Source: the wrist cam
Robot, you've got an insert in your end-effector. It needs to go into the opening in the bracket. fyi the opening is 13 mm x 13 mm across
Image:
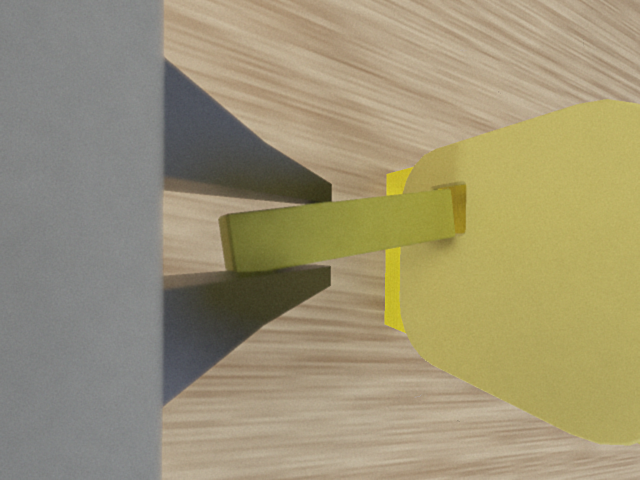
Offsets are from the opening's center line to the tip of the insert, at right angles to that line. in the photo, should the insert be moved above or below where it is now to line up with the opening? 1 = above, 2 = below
1
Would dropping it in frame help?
No
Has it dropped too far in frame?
Yes
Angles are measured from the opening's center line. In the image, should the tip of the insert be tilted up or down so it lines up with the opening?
down
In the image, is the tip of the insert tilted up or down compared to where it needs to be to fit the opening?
up
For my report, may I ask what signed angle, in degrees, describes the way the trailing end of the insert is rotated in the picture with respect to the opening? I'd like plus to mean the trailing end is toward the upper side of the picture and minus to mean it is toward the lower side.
-8°
